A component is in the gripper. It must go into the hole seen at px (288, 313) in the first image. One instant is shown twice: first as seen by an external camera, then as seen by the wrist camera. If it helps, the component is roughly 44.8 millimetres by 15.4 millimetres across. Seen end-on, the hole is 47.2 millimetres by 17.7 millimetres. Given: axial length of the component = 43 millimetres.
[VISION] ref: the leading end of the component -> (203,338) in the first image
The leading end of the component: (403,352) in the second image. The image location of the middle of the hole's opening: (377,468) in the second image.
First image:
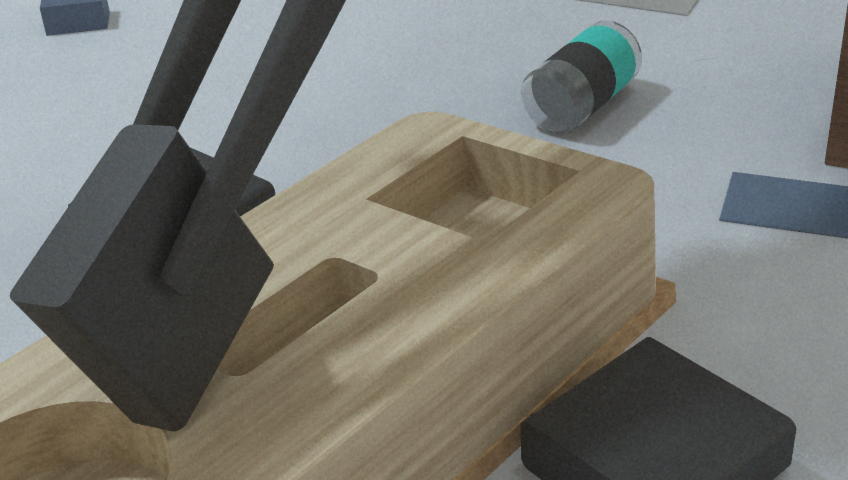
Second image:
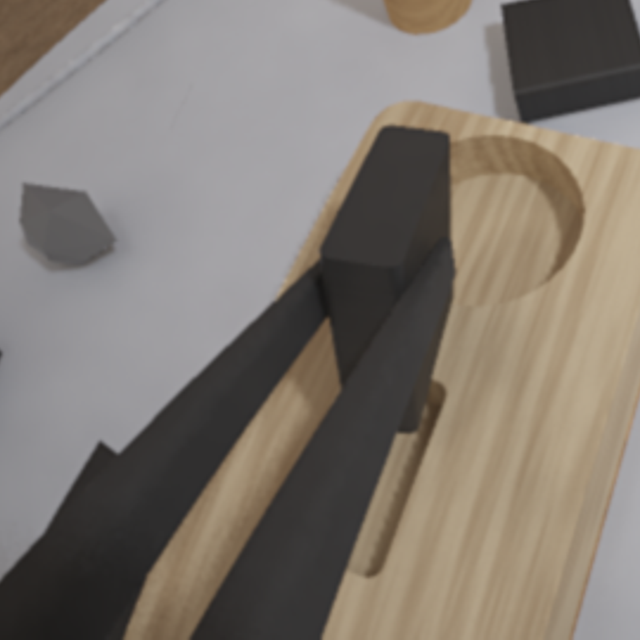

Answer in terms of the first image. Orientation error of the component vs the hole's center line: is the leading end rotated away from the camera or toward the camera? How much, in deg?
11° away
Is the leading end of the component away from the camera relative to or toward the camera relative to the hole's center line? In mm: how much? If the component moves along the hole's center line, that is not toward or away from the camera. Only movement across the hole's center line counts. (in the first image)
14.9 mm toward
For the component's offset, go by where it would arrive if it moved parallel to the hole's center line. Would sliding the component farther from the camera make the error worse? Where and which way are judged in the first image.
No
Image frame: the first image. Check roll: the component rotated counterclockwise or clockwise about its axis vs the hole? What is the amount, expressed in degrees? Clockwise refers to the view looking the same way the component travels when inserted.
13° counterclockwise
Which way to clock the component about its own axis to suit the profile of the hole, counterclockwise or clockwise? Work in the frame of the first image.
Clockwise
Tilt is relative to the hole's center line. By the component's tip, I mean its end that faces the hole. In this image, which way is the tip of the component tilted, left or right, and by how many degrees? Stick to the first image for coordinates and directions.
Right, 18 degrees
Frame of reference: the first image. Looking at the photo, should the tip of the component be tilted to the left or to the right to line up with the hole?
To the left.
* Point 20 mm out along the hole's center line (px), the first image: (273,240)
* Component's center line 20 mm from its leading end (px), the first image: (156,283)
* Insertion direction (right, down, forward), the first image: [0.11, 0.84, 0.53]
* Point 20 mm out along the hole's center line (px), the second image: (348,435)
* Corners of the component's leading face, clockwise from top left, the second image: (392,282), (455,290), (417,436), (343,424)
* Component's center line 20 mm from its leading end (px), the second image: (396,282)
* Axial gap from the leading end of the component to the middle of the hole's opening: 8.5 mm
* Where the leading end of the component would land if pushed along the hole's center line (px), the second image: (412,369)
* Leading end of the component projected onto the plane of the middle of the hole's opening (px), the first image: (211,370)
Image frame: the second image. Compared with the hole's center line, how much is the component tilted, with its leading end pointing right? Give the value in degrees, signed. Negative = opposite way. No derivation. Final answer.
-5
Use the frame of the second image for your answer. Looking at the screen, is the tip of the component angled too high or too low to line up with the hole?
Too low
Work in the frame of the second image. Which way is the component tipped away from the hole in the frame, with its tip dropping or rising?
dropping
